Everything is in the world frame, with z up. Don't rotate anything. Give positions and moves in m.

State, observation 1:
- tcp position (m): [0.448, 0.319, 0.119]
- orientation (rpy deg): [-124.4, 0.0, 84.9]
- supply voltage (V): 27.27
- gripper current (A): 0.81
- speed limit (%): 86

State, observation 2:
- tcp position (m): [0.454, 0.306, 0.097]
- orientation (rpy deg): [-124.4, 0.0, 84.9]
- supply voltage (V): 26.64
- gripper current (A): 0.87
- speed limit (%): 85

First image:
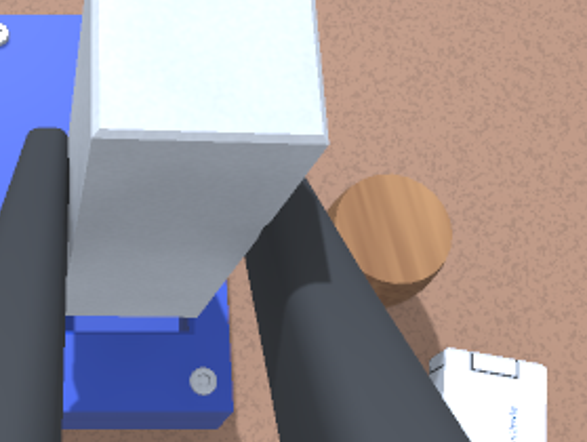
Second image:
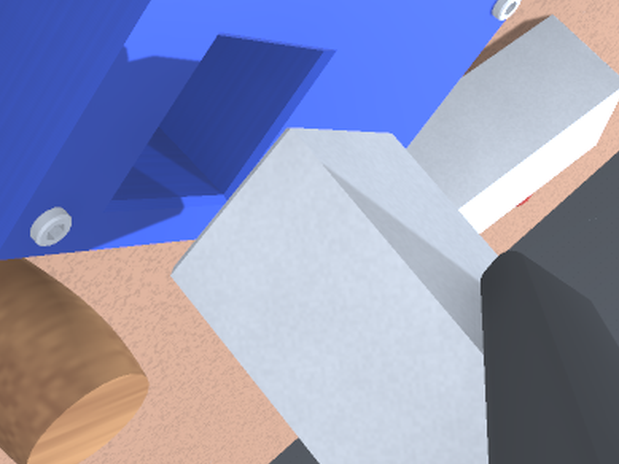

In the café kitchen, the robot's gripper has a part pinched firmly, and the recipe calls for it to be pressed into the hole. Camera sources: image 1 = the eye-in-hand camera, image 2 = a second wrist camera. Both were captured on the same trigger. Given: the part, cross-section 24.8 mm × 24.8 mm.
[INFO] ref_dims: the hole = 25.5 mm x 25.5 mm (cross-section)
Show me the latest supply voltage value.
26.64 V
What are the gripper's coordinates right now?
[0.454, 0.306, 0.097]
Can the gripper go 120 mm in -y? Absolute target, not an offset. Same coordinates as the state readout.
[0.454, 0.186, 0.097]
